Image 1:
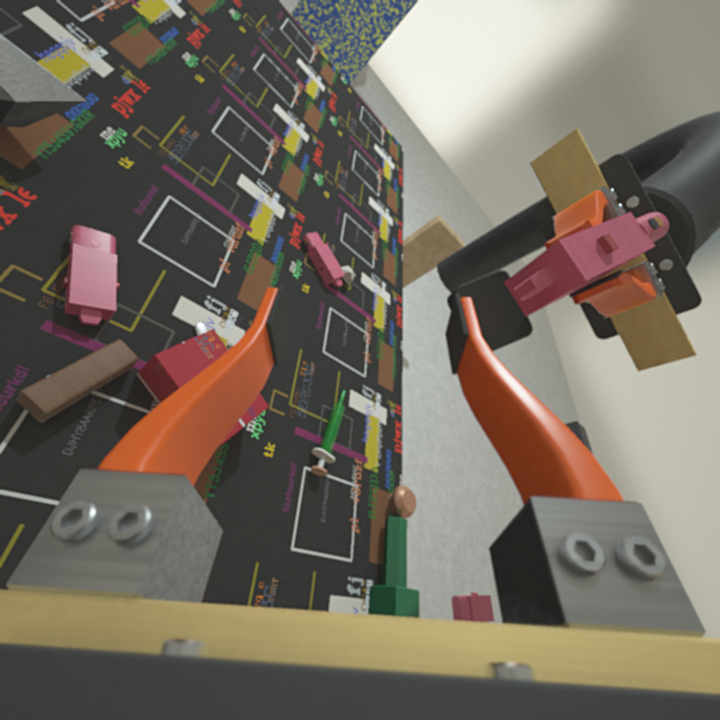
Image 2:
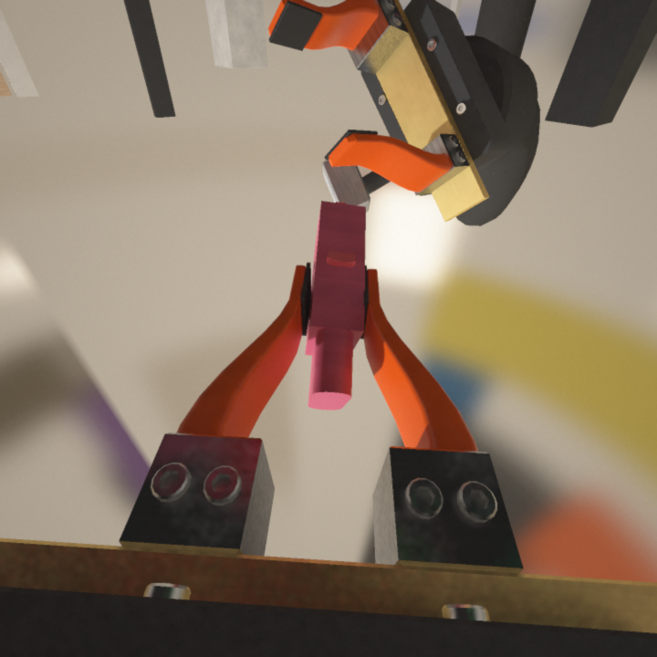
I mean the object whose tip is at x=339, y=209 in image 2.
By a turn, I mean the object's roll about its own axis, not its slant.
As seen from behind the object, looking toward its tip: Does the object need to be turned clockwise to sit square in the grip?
No
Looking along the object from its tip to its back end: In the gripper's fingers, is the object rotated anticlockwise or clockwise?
Anticlockwise
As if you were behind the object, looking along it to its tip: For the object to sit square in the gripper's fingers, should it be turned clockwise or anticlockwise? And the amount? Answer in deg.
Anticlockwise, 7°
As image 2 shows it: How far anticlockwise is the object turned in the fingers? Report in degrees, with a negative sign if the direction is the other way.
-7
